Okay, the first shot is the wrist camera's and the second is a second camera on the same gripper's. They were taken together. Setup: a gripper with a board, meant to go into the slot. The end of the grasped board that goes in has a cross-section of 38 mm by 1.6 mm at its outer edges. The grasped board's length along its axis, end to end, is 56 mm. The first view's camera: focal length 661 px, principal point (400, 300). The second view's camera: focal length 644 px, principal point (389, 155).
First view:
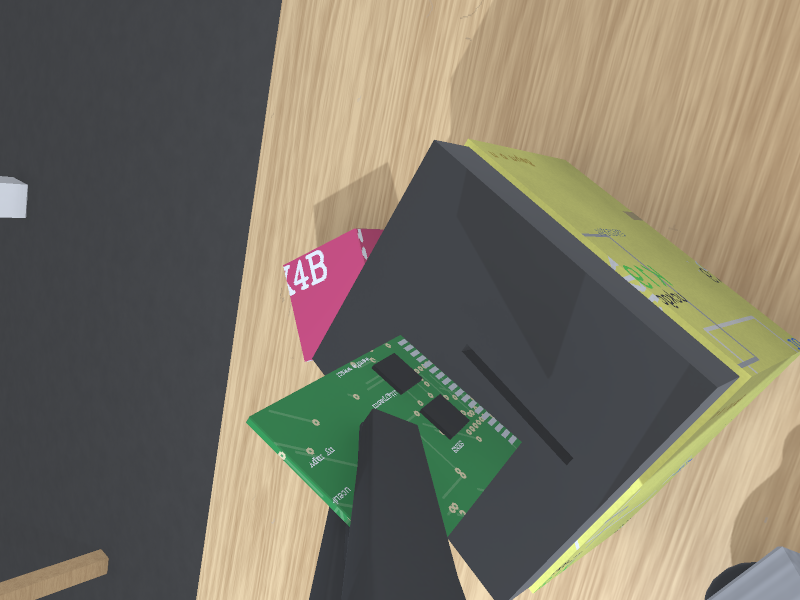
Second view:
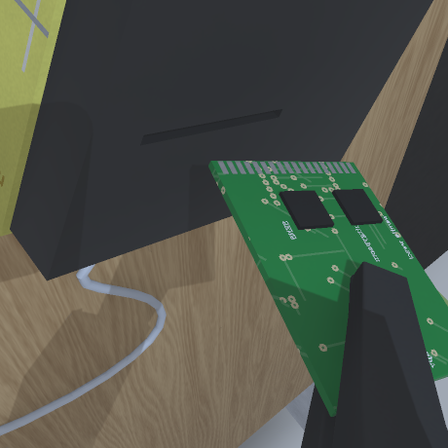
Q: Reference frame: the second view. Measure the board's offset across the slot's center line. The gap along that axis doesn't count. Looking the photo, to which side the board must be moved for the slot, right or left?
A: Left
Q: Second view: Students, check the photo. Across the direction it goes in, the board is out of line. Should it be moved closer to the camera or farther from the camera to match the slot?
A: Closer
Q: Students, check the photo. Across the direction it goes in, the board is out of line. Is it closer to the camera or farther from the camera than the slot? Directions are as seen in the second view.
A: Farther
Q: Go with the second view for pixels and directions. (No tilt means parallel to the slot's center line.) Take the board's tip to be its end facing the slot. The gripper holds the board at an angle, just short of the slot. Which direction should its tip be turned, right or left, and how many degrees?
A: Left, 12 degrees
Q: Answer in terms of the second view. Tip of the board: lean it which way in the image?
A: Left
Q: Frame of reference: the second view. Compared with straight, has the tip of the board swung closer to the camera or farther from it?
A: farther
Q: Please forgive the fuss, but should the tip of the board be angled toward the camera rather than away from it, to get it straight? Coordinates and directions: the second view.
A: Yes
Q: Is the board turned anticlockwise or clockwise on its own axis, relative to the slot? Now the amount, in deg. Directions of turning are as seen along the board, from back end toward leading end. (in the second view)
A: 1° clockwise
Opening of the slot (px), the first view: (514, 401)
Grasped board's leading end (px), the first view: (457, 388)
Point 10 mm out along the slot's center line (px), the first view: (491, 408)
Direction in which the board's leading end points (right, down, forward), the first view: [0.46, -0.20, 0.86]
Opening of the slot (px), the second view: (219, 125)
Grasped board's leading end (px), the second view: (286, 163)
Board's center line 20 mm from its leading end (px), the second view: (326, 231)
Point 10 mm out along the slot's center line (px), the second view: (246, 154)
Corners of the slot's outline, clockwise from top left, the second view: (143, 135), (282, 108), (278, 117), (139, 145)
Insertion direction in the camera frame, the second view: [-0.69, -0.65, 0.33]
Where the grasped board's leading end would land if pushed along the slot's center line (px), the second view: (244, 120)
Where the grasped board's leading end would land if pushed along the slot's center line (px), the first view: (493, 379)
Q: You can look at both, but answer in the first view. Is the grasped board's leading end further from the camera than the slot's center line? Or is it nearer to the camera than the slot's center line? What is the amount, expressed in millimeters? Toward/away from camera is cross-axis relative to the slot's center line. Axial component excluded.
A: 4.0 mm further
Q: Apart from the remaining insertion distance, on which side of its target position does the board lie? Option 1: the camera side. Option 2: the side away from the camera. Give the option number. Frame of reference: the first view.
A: 2
